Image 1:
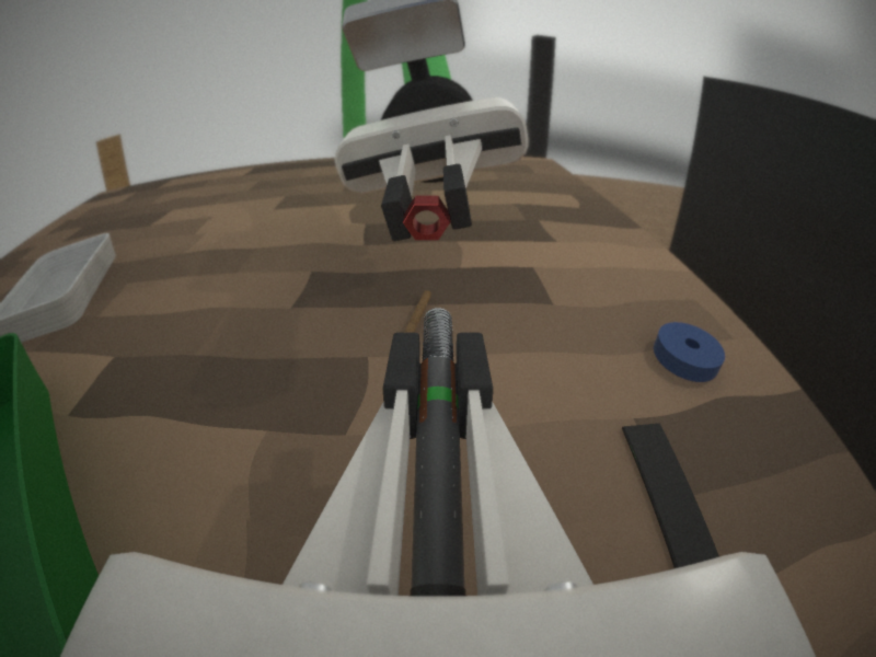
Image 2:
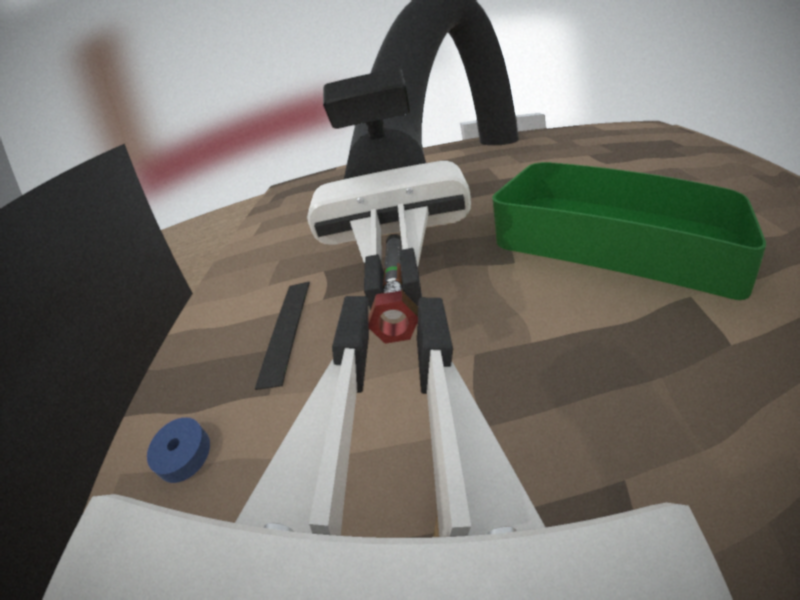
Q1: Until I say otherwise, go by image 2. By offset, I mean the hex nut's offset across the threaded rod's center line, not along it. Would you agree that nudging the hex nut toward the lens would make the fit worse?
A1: Yes
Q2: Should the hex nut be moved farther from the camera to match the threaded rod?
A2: Yes
